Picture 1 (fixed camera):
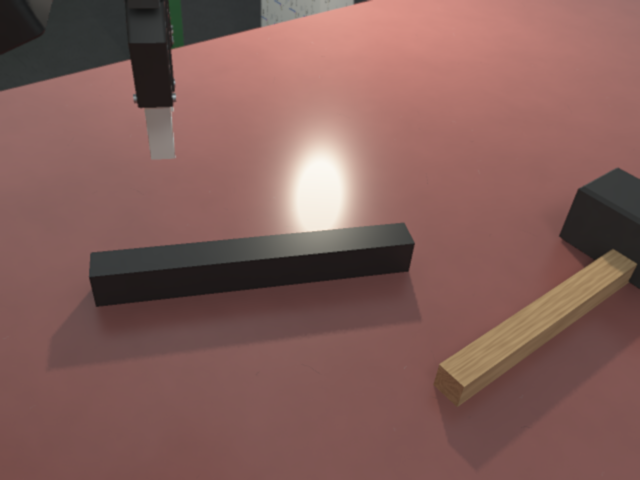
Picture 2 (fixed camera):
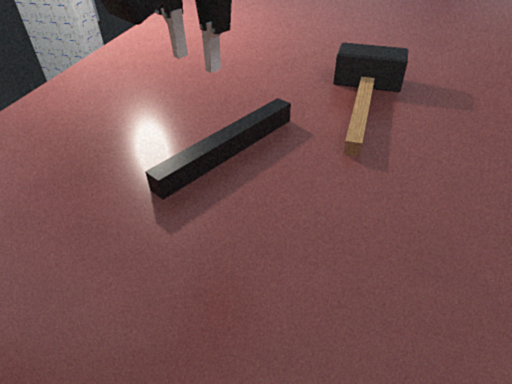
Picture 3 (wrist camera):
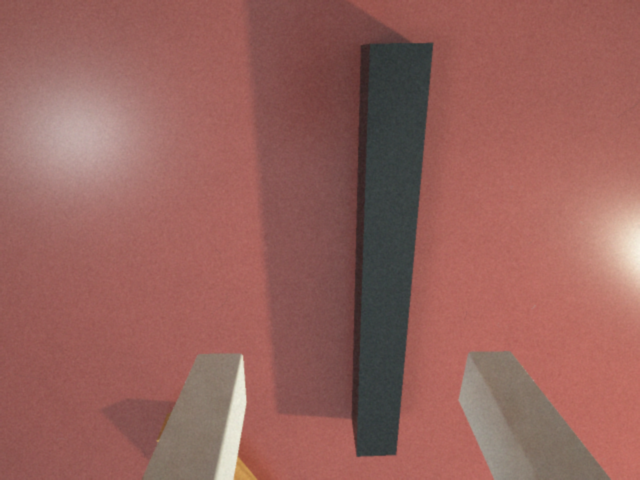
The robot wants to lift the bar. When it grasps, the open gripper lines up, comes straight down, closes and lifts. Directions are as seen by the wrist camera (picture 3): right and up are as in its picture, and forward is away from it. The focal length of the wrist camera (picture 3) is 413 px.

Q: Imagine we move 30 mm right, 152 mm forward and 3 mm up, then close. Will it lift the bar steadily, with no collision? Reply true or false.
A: true

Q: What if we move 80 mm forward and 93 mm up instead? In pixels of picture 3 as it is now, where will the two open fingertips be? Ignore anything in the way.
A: (282, 68) and (392, 70)

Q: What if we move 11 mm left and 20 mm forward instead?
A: (214, 351) and (389, 349)
